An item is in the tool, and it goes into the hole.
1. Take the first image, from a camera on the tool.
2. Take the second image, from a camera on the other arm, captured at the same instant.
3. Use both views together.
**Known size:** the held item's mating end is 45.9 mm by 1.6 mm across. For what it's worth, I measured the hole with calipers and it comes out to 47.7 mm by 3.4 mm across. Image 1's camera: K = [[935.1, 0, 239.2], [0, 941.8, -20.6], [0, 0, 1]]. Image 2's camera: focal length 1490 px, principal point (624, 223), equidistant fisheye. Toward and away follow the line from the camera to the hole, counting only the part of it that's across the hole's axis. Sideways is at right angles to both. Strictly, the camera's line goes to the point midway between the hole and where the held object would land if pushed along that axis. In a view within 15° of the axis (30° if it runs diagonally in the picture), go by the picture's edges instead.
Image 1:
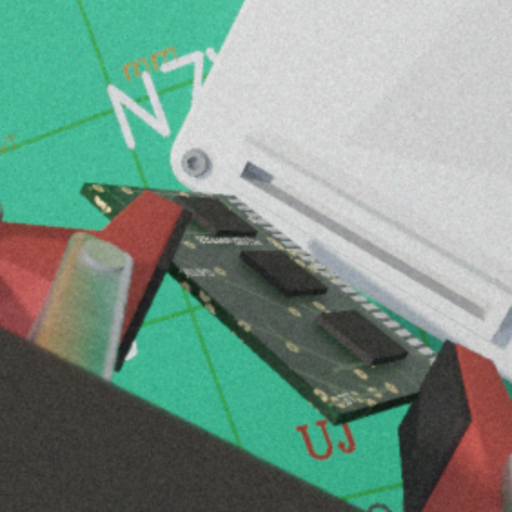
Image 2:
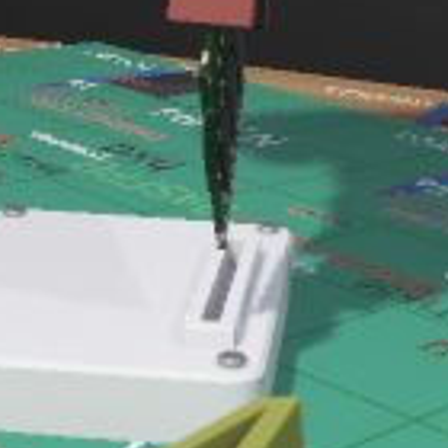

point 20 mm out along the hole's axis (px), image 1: (346, 278)
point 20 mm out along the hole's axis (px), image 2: (228, 171)
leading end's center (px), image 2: (231, 163)
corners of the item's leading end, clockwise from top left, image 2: (236, 89), (244, 89), (226, 248), (217, 248)
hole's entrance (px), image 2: (224, 276)
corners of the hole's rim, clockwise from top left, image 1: (247, 160), (493, 304), (483, 321), (239, 176)

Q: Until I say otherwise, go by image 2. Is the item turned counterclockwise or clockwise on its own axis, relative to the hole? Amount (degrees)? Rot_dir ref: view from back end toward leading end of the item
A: 1° counterclockwise
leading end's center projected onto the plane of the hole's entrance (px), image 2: (227, 278)

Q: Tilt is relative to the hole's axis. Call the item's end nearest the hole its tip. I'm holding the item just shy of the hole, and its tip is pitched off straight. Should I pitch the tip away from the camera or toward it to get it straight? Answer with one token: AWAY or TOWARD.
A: TOWARD

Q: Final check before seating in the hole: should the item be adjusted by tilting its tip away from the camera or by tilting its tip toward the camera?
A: It should be adjusted by tilting its tip 25° toward the camera.
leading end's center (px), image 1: (337, 282)
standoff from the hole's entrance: 2.2 cm

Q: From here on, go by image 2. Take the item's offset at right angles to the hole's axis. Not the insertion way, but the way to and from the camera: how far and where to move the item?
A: 1 mm farther from the camera

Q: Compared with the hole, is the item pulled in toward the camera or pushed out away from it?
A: Pulled in
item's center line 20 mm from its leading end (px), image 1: (265, 285)
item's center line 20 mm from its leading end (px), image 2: (223, 73)
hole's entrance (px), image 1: (362, 238)
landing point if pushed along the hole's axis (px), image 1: (355, 238)

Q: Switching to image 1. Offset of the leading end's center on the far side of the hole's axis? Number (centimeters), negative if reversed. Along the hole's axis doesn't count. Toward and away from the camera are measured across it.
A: 0.0
